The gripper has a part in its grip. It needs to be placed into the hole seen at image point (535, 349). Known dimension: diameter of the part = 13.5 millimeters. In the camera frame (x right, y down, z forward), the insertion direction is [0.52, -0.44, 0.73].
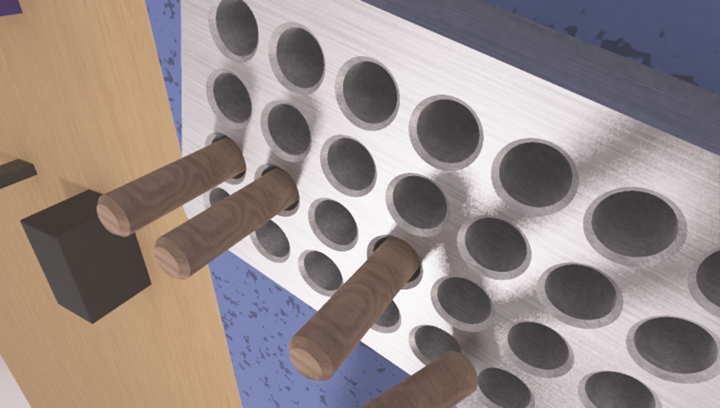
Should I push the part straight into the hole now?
No. Tilt the part's rear end 25° right and 10° toward the camera, pivoting on its tip. Shift the part 15.3 mm right and 16.0 mm toward the camera. Then guide it straight in.
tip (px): [466, 367]
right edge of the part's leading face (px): [477, 380]
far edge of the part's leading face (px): [464, 375]
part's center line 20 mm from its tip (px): [414, 402]
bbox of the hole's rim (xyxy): [505, 325, 567, 373]
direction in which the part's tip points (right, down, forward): [0.84, -0.36, 0.40]
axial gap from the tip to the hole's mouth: 4.1 mm
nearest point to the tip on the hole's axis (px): [532, 359]
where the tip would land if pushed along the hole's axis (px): [471, 358]
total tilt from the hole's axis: 27°
